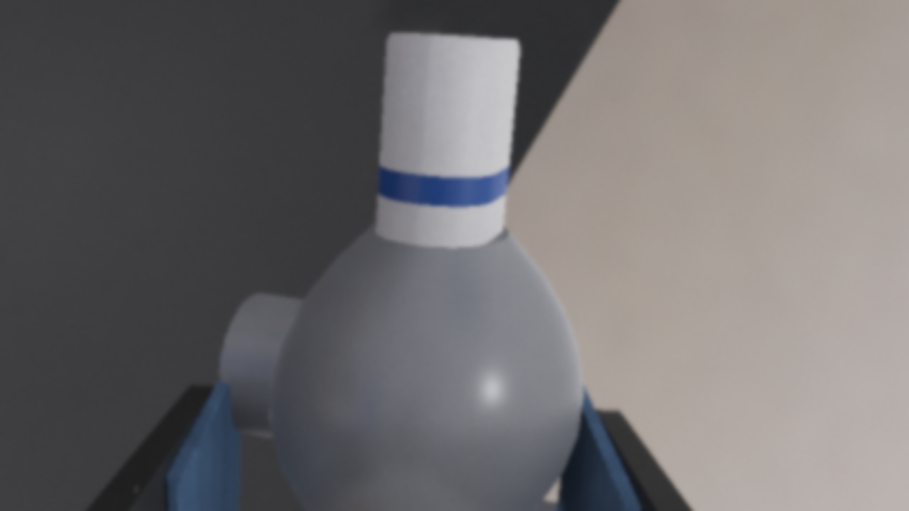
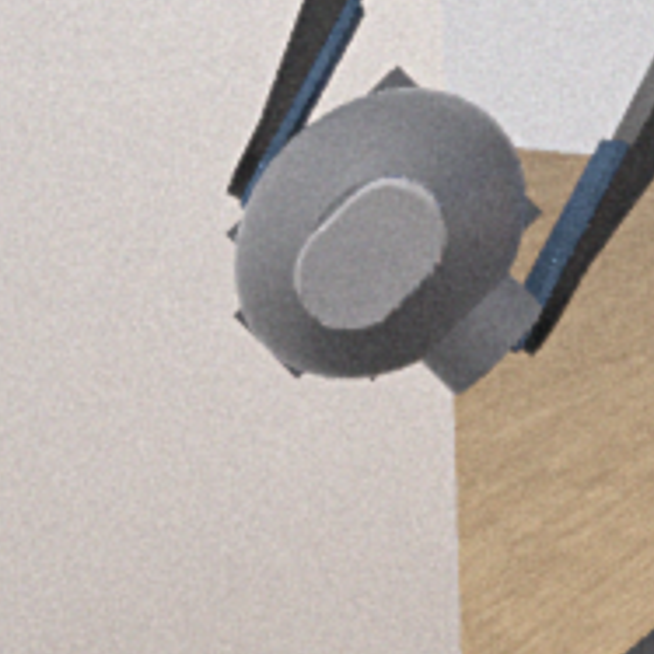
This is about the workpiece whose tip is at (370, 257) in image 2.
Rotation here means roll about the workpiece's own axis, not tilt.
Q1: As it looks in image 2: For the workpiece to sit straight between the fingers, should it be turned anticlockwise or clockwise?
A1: anticlockwise
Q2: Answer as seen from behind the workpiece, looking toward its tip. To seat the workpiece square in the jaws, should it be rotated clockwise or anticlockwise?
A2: clockwise
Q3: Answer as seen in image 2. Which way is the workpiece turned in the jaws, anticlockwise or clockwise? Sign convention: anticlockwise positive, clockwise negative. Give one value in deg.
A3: -17.1
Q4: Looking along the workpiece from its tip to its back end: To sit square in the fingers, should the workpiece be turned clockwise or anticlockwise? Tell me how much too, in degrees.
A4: anticlockwise, 17.1°
